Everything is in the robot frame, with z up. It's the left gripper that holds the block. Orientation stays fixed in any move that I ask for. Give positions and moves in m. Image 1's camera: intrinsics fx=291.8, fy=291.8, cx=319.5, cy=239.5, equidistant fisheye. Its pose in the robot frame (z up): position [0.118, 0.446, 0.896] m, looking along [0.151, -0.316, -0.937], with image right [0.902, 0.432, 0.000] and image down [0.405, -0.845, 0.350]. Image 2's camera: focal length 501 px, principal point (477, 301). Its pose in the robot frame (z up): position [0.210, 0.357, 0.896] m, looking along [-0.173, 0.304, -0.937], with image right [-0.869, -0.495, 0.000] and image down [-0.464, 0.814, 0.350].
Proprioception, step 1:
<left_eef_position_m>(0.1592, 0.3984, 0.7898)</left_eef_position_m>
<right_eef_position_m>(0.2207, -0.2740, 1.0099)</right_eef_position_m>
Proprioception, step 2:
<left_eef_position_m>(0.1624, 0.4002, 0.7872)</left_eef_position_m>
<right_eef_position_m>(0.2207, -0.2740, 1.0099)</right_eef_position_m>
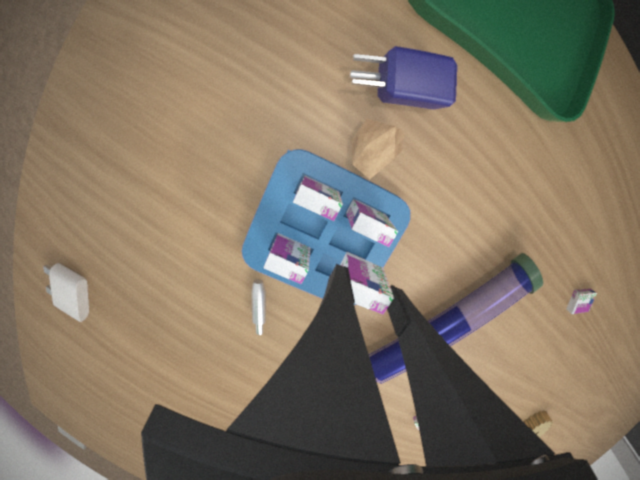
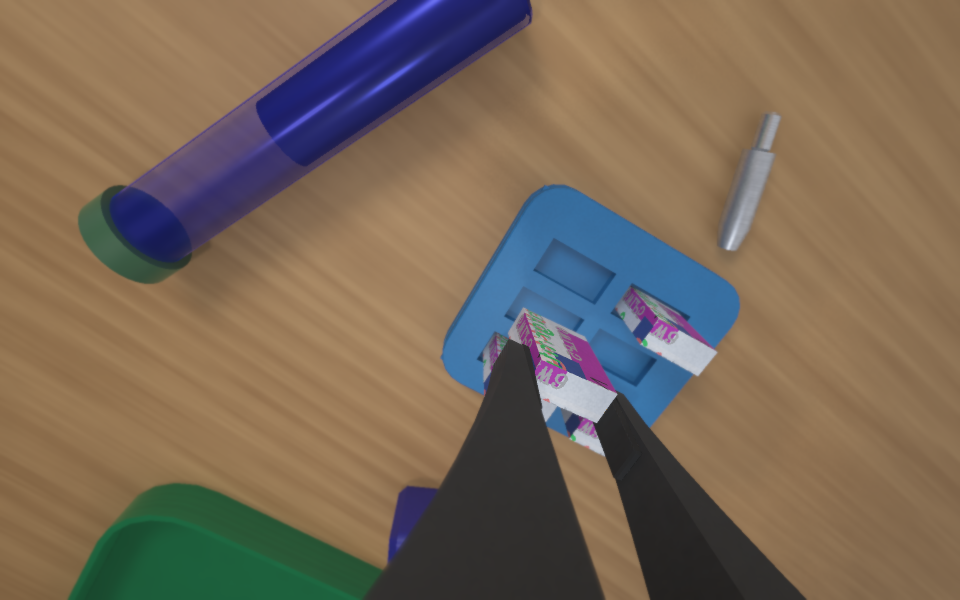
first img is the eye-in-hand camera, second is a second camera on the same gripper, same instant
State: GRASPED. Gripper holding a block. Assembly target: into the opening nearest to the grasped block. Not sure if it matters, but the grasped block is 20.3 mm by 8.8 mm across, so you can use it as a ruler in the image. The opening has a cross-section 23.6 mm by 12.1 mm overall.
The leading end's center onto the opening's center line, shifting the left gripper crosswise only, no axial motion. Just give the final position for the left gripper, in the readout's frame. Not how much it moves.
(0.1584, 0.4026, 0.7872)
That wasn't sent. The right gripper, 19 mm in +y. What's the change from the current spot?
(0.0000, 0.0190, 0.0000)
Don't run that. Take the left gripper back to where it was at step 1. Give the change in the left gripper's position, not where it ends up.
(-0.0032, -0.0018, 0.0026)
